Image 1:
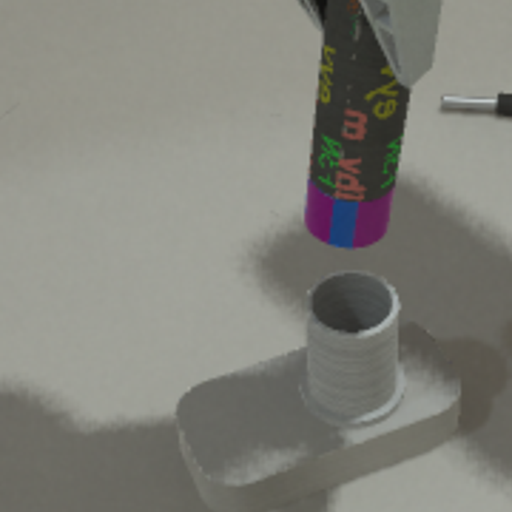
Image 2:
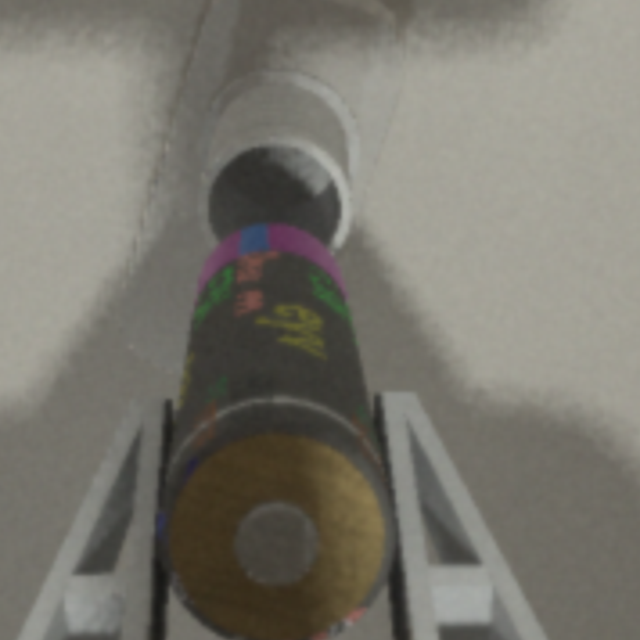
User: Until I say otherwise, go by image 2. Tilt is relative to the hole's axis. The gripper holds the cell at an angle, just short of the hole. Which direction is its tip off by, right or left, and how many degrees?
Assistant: Left, 1.7 degrees

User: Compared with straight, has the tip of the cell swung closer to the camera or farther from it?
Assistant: farther

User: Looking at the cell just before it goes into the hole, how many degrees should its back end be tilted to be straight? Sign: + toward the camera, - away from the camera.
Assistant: -7.0°

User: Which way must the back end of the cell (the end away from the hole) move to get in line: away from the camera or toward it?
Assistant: Away from the camera

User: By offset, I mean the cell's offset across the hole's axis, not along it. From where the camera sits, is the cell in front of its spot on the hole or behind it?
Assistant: behind

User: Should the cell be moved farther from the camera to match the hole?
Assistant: No
